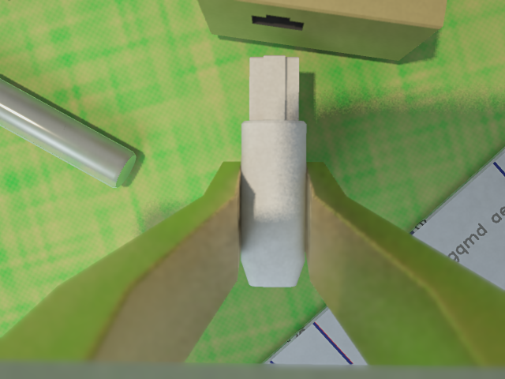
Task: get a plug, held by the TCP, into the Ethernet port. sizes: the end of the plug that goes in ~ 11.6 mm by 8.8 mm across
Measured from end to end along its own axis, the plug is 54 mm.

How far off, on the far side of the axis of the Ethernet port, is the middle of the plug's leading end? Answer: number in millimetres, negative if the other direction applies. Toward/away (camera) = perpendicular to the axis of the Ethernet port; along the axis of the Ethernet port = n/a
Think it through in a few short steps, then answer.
Tip at (274, 59), Ethernet port at (277, 23)
Gap along the axis ≈ 7.5 mm
Pushed straight in, it lands at (278, 28)
Its miss has a component of 4.6 px further from the camera
Scale that way ≈ 1.13 px/mm
Offset = 4.6 / 1.13 = 4.1 mm
Final answer: +4.1
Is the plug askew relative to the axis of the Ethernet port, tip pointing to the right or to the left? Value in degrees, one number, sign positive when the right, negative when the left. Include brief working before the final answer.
Tip at (274, 59)
50 mm back along its center line: (272, 265)
If it were straight, that would be at (244, 263)
The difference has a component of 28.6 px to the right
At about 4.07 px/mm, that's 28.6 / 4.07 = 7.0 mm
Its back end leans asin(7.0 / 50) = 8° that way, so its tip points to the left
Final answer: -8
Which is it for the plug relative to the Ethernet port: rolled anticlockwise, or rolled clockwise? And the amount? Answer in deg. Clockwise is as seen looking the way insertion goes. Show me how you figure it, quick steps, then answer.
Across its tip, its midline runs from (250, 59) to (298, 59)
Matched to the Ethernet port, that would run from (250, 59) to (298, 59)
So it's rolled about 0°
Final answer: 0°
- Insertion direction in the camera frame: [0.15, -0.99, -0.05]
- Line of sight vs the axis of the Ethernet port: 75°
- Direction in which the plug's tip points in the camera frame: [0.00, -1.00, -0.05]
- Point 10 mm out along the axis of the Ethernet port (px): (271, 66)
